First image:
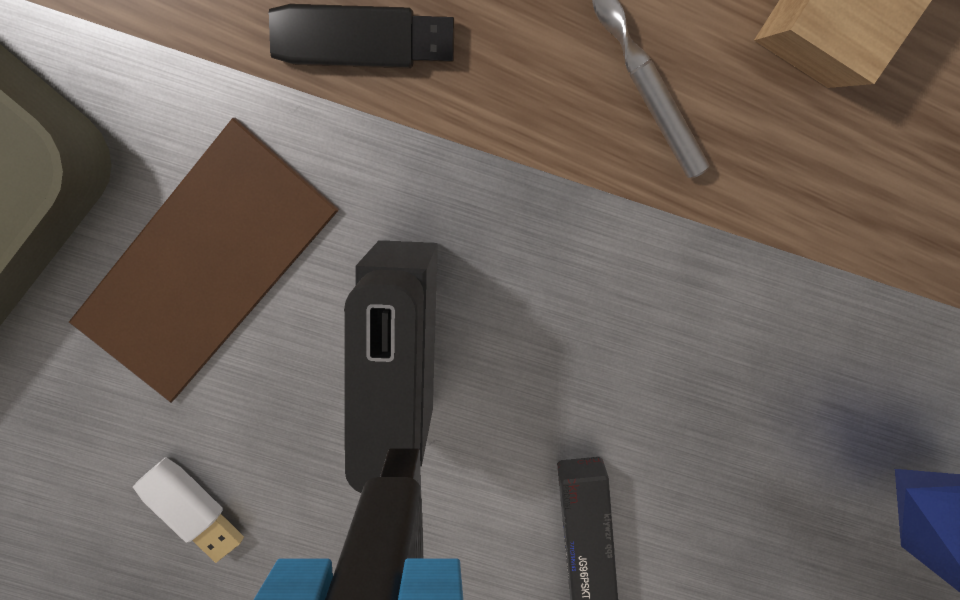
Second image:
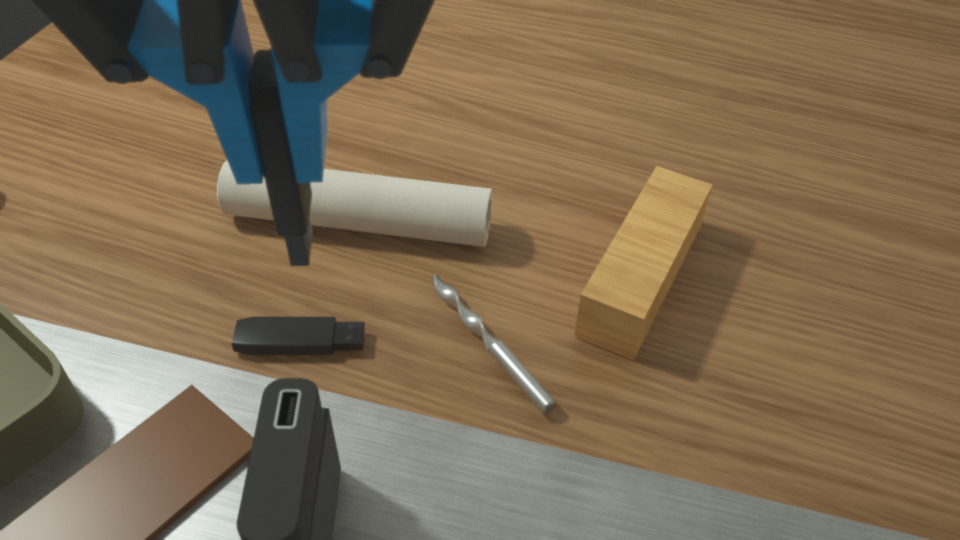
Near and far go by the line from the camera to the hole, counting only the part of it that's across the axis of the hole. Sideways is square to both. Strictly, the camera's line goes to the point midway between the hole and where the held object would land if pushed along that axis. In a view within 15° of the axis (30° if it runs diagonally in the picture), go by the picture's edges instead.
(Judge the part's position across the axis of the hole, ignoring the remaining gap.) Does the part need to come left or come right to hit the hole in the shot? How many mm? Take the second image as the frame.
Left, 13.3 mm
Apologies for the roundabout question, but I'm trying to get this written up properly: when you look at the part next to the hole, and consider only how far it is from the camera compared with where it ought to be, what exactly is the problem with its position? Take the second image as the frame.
It's too close to the camera
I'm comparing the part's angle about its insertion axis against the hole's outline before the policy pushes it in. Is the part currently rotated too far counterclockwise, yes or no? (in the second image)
Yes.
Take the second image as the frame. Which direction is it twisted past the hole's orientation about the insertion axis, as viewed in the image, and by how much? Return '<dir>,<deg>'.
counterclockwise,3
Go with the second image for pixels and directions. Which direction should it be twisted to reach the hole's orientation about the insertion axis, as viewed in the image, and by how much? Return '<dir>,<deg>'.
clockwise,3
